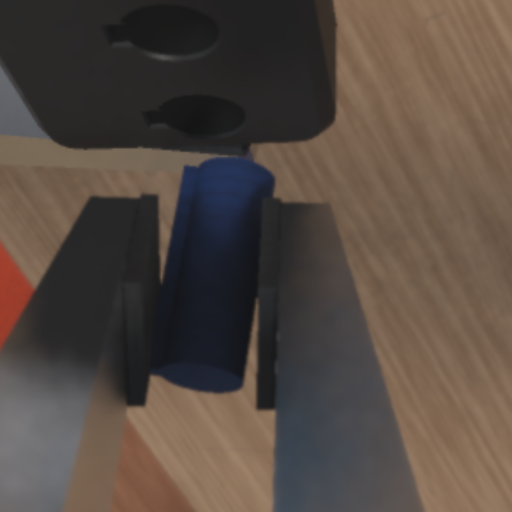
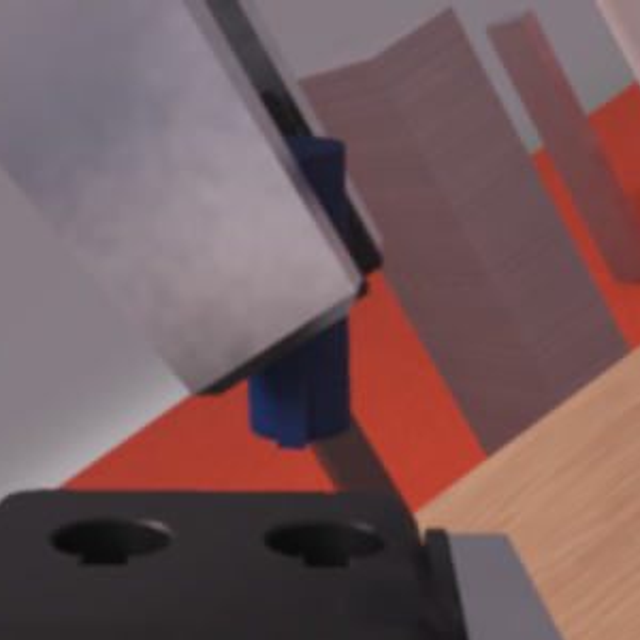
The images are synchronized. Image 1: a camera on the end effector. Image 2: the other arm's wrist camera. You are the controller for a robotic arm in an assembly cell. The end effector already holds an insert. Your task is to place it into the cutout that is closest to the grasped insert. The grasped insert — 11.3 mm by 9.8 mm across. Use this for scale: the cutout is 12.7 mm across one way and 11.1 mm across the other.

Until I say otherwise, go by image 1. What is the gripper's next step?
Tilt the insert's back end 6 degrees right, pivoting on its tip. Twist it 8 degrees counterclockwise, as seen from its back end. Move the insert 5 mm left and 3 mm farther from the camera. Then slide it straight in.
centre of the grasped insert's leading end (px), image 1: (236, 176)
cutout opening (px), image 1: (202, 117)
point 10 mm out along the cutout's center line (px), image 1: (197, 187)
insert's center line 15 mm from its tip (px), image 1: (217, 287)
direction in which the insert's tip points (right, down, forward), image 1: [0.13, -0.88, 0.45]
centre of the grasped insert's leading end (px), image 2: (300, 424)
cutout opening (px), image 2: (325, 539)
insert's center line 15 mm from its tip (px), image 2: (294, 271)
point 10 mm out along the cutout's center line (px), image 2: (327, 436)
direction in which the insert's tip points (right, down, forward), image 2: [0.04, 0.91, 0.41]
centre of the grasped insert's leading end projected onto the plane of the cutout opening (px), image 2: (299, 521)
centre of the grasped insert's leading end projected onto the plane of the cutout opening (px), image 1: (239, 106)
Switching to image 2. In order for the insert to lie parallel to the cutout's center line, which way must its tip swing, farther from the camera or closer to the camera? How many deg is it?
6 degrees closer
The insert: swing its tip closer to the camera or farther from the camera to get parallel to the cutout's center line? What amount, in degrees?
6 degrees closer
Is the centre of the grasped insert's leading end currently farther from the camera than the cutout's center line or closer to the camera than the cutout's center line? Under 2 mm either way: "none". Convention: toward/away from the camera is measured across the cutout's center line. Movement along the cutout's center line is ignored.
farther
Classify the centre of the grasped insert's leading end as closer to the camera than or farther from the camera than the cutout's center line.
farther
